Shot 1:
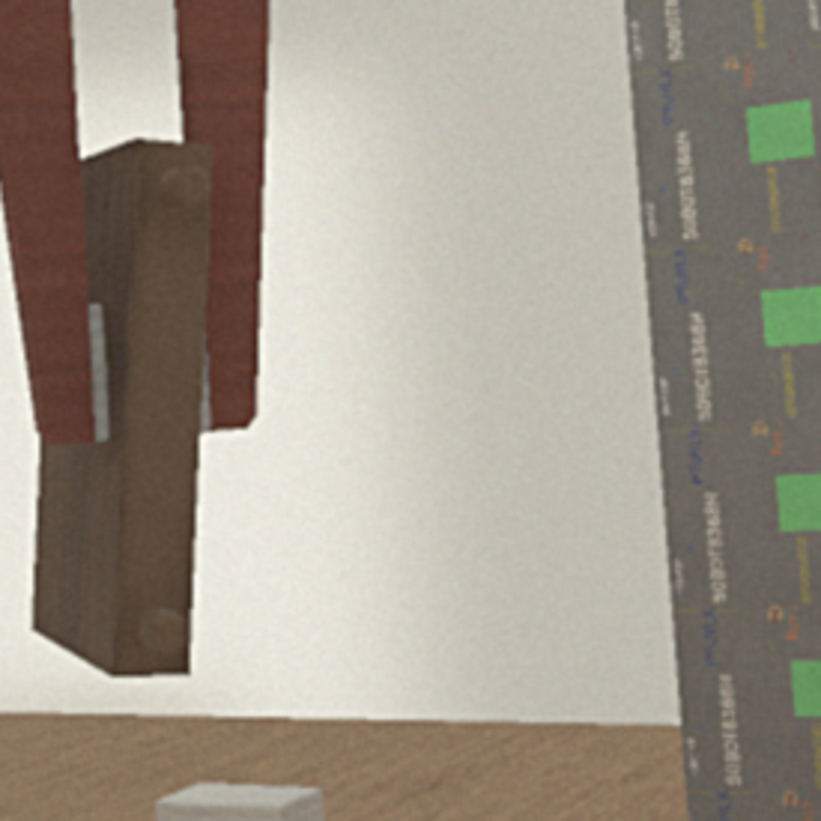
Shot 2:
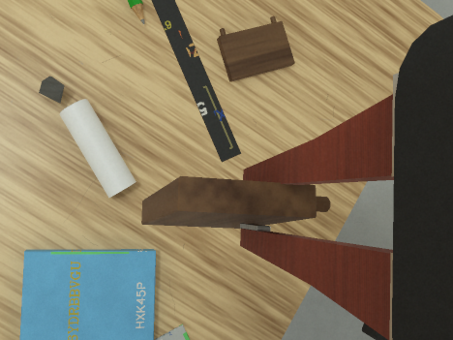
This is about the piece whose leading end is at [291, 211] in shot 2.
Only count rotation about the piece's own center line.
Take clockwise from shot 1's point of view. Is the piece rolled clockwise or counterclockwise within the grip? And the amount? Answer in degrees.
clockwise, 6 degrees
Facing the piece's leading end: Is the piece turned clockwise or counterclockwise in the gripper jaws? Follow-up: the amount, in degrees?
clockwise, 6 degrees
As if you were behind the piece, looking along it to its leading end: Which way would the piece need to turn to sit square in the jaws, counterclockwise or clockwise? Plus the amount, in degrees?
clockwise, 6 degrees
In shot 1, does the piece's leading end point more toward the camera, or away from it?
toward
